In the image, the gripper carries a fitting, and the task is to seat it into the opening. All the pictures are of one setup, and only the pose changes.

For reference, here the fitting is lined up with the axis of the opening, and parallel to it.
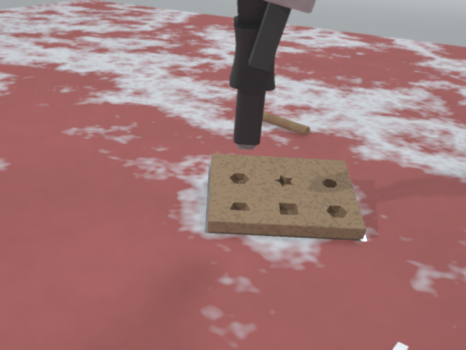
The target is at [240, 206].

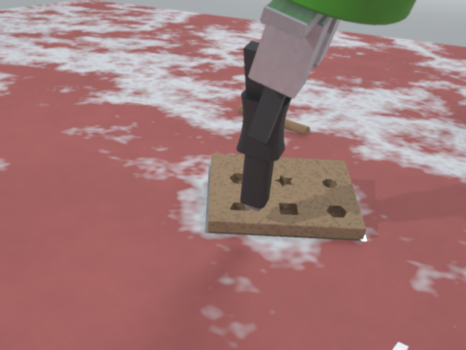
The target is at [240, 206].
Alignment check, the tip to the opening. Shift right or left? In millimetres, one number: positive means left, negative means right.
7.3

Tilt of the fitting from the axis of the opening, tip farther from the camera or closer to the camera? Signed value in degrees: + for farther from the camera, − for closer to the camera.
0
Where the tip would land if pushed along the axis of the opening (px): [251, 222]
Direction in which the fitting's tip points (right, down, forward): [-0.07, 0.82, 0.57]

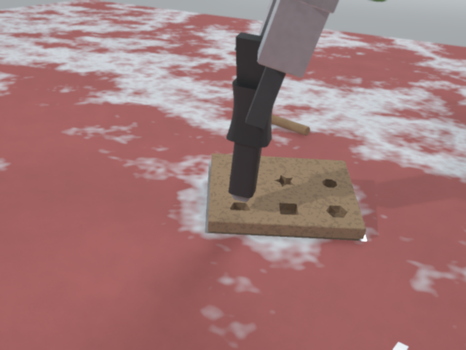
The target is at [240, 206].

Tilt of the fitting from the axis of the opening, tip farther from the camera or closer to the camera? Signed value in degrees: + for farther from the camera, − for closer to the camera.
-6
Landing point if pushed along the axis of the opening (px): [239, 211]
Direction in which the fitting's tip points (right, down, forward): [-0.10, 0.87, 0.48]

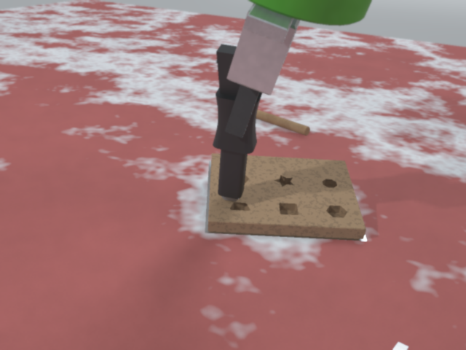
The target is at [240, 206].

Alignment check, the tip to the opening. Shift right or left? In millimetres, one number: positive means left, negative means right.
-5.7

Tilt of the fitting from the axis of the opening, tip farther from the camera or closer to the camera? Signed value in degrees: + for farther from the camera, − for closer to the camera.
0
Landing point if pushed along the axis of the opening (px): [230, 199]
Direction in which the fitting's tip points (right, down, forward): [-0.07, 0.82, 0.57]

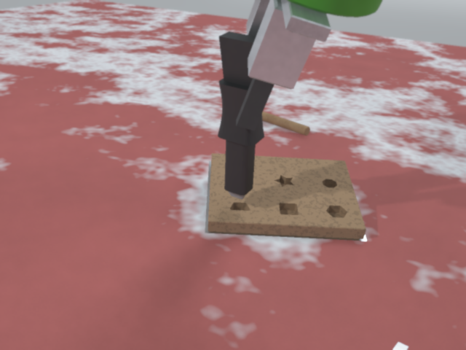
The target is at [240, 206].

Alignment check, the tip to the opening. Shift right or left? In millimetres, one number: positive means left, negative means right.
-1.4

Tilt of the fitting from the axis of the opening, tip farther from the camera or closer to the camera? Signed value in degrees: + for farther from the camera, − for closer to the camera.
-5
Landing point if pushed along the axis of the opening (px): [237, 206]
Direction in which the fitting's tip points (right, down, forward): [-0.03, 0.87, 0.50]

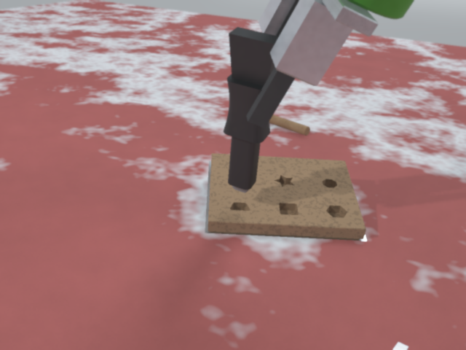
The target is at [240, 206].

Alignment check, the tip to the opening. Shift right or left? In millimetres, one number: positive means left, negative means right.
-0.2

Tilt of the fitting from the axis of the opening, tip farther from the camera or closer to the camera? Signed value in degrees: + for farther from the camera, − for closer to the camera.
0
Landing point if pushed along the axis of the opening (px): [239, 204]
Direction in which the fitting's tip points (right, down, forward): [-0.07, 0.82, 0.57]

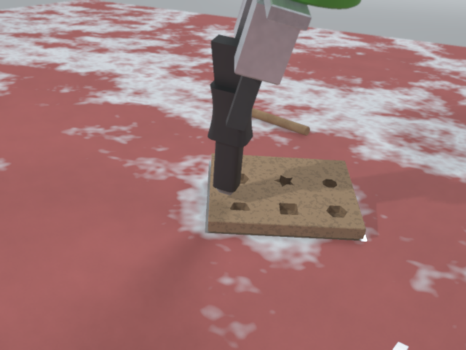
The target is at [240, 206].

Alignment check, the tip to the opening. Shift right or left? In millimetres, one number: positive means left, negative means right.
-8.4

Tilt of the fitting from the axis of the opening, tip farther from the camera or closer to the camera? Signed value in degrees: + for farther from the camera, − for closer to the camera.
0
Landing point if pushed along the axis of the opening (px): [225, 198]
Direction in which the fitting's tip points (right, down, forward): [-0.07, 0.82, 0.57]

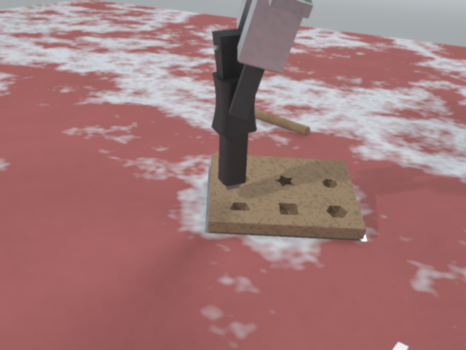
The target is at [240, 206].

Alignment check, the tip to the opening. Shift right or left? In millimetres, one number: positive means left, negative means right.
-5.6

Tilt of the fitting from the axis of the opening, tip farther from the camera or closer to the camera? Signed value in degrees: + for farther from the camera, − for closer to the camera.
-5
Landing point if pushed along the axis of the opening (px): [230, 196]
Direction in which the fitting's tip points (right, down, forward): [-0.04, 0.87, 0.50]
